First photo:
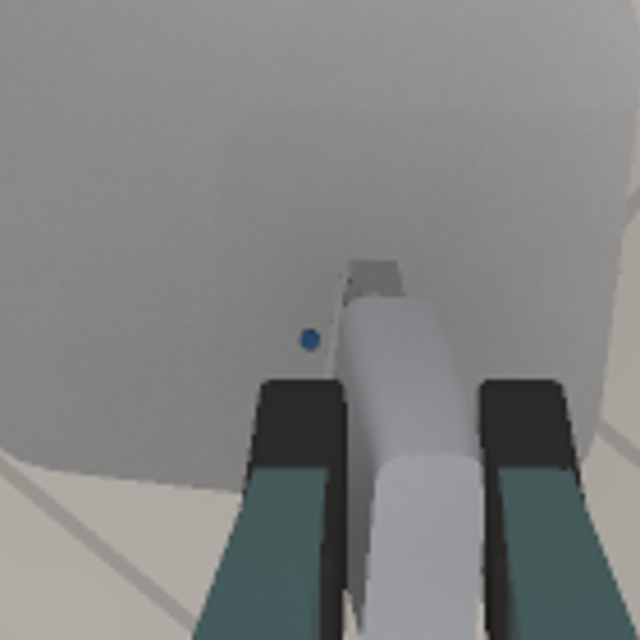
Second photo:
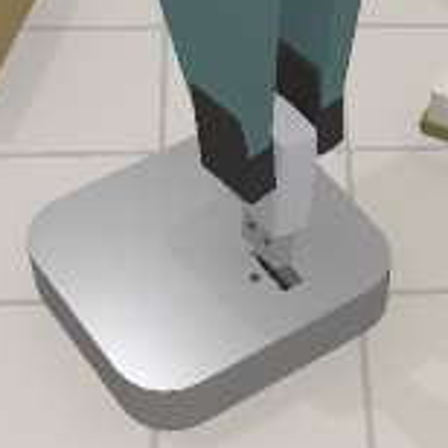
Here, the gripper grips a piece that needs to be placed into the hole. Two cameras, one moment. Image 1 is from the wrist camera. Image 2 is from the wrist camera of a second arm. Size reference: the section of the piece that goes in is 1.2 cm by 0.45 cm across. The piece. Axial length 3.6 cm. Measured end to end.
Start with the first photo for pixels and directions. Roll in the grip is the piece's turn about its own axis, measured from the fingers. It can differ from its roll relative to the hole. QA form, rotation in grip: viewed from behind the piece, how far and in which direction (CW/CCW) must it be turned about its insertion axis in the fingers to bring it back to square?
5.8° CCW

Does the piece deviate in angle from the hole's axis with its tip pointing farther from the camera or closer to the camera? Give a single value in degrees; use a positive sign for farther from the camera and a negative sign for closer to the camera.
-0.7

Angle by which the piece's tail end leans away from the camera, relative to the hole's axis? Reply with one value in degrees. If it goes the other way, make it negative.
0.7

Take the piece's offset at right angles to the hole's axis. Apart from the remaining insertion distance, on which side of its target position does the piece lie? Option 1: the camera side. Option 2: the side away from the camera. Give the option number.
1

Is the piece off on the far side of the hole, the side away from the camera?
No

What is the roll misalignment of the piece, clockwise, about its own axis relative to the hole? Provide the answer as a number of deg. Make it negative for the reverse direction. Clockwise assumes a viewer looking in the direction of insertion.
-2.4

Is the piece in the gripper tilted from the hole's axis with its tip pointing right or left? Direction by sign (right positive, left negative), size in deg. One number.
-5.4

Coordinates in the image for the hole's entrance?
x=364, y=345

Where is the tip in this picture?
x=368, y=321

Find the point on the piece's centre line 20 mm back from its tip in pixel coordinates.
x=396, y=440

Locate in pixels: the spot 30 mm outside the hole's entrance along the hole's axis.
x=373, y=538

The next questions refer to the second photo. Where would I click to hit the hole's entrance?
x=277, y=266

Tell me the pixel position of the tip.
x=266, y=248

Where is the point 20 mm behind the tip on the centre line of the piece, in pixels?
x=272, y=178

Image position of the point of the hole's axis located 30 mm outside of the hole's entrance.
x=275, y=166

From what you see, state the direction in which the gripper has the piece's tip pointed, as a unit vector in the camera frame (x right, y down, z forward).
[-0.13, 0.63, 0.77]

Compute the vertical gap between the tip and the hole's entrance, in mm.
2.5

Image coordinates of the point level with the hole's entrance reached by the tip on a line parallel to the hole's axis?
x=266, y=256

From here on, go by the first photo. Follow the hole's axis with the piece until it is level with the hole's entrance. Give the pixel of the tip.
x=367, y=308

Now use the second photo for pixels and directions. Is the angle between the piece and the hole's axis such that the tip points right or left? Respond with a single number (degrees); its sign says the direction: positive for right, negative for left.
-4.4

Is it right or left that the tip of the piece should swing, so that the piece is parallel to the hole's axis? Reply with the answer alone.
right

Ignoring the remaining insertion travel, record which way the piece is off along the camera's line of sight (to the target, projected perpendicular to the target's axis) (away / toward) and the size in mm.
Away, 2.9 mm

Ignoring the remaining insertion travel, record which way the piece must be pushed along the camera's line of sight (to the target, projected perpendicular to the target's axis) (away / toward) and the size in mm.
Toward, 2.9 mm
